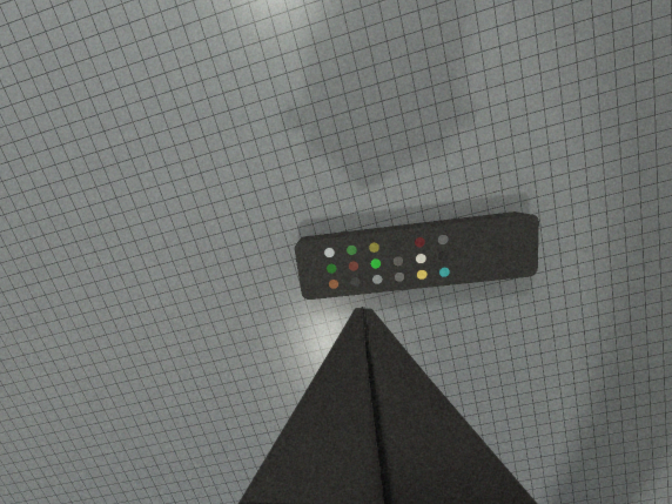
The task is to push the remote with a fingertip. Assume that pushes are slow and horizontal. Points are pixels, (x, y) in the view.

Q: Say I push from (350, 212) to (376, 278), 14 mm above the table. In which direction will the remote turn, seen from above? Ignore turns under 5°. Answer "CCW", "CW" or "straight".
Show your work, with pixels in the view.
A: In the view, it goes mostly down.
The center of mass is at (411, 255).
The push's line passes left of the center of mass.
Pushing down, left of the center of mass, turns it counterclockwise.
Answer: CCW
